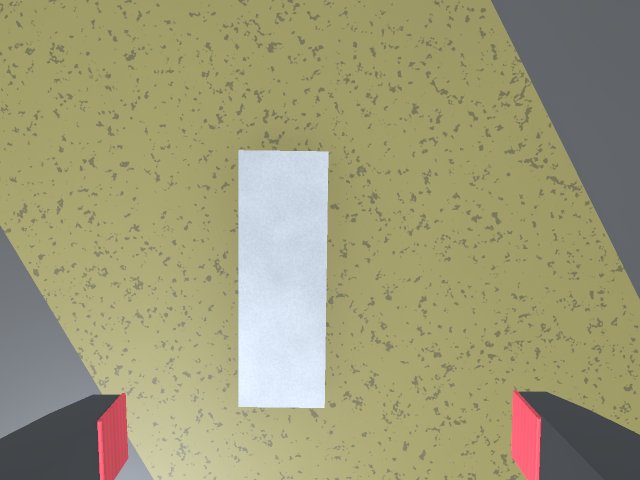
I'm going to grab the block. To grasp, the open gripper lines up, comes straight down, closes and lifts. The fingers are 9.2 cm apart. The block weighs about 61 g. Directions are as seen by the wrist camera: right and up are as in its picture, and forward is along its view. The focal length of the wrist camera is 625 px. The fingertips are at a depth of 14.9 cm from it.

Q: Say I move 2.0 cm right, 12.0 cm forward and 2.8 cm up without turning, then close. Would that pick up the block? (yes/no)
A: no
